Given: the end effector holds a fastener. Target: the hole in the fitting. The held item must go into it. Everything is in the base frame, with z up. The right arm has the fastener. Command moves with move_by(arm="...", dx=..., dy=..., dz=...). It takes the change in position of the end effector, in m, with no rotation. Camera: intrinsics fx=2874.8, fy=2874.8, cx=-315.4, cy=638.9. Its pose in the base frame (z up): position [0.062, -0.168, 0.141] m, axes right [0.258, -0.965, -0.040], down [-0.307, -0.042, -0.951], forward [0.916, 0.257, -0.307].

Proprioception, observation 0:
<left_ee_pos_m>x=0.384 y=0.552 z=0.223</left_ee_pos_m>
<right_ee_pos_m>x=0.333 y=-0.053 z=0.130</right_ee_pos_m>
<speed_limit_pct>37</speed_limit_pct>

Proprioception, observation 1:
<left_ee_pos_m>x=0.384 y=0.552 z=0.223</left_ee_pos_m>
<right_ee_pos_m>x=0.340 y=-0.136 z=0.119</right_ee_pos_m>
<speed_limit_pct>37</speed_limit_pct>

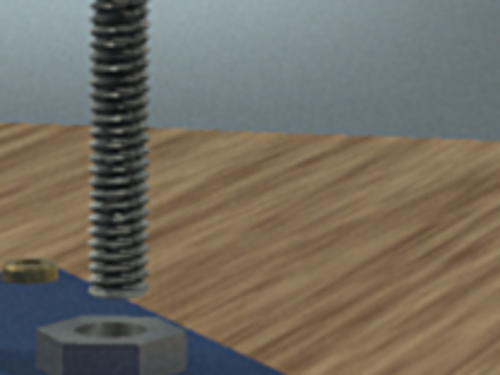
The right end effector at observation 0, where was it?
x=0.333 y=-0.053 z=0.130

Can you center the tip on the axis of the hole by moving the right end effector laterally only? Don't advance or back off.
move_by(arm="right", dx=0.000, dy=0.001, dz=0.000)

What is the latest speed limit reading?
37%
